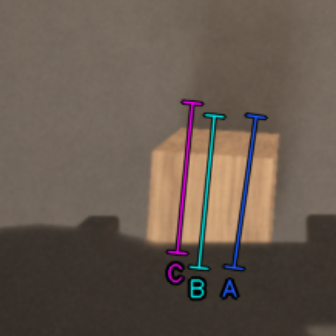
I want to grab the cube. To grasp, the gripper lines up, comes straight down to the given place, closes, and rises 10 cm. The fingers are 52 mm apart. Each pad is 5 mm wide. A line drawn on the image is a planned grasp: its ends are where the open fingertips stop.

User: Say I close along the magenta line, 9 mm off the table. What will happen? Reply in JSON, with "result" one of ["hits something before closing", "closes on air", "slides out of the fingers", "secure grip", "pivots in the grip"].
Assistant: {"result": "secure grip"}
